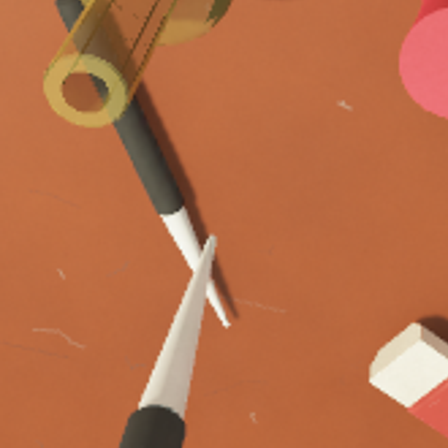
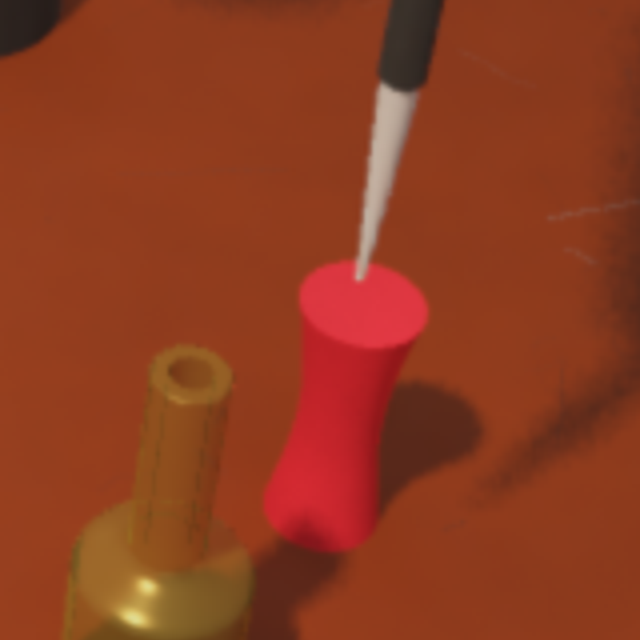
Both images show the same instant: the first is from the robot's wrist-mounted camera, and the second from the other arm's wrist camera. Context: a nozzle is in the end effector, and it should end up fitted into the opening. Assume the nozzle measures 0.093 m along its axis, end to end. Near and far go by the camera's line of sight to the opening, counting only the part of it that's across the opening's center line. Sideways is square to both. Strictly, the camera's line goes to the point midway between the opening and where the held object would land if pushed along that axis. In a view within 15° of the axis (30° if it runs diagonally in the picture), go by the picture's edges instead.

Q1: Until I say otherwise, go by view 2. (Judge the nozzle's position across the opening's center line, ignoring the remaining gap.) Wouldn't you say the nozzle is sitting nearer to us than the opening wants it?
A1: No

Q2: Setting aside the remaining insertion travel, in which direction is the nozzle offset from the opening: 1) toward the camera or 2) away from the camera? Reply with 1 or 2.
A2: 2

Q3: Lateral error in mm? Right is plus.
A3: 22 mm

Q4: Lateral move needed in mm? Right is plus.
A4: -22 mm
